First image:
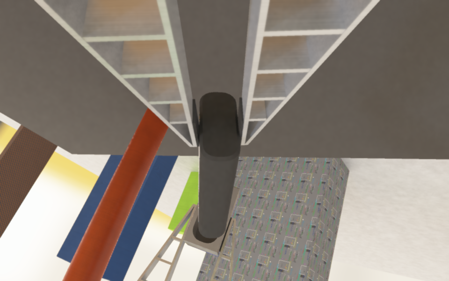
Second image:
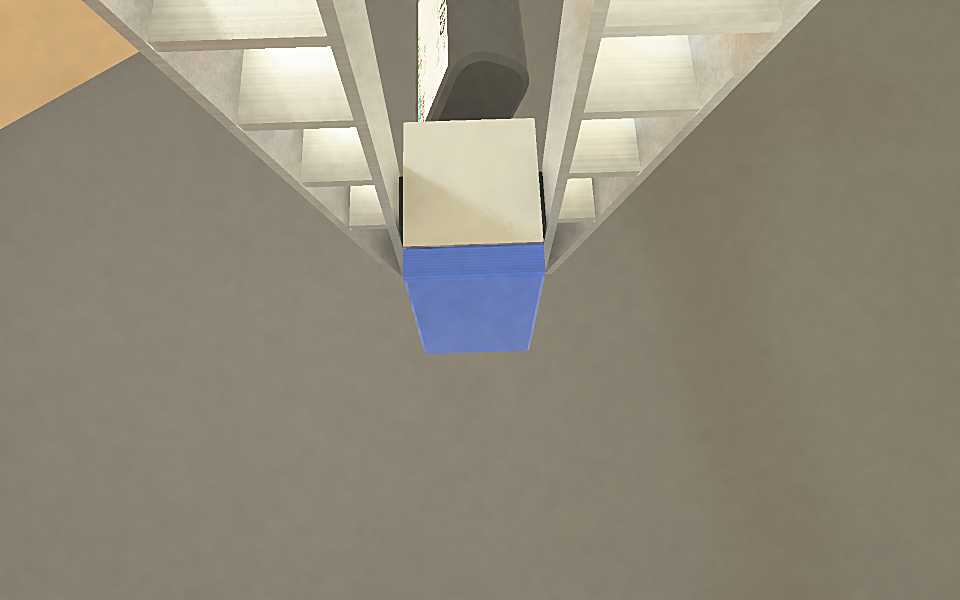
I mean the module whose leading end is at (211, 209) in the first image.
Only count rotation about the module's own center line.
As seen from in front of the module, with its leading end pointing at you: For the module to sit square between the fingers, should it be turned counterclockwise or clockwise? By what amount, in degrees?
counterclockwise, 1°
